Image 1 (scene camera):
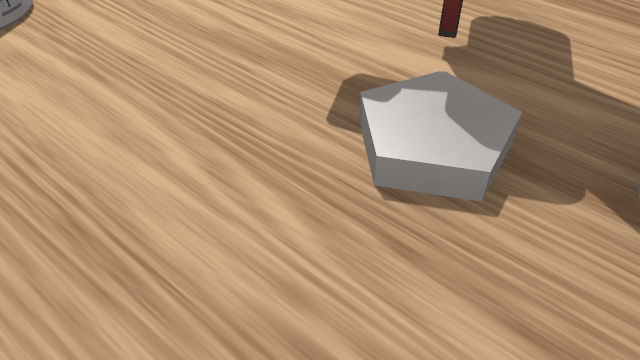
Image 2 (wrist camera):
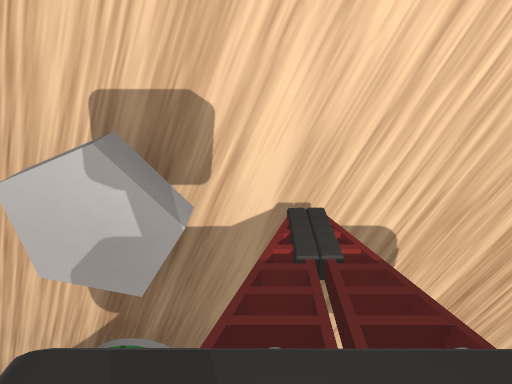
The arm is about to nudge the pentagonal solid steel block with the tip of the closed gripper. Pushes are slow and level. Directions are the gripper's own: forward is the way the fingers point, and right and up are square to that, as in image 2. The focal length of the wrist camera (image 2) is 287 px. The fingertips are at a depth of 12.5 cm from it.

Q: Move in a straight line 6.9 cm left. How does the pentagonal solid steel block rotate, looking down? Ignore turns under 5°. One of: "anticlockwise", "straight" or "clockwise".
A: straight

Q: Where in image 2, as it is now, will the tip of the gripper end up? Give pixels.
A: (147, 218)

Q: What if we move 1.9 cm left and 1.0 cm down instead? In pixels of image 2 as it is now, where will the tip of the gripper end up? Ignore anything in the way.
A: (262, 236)
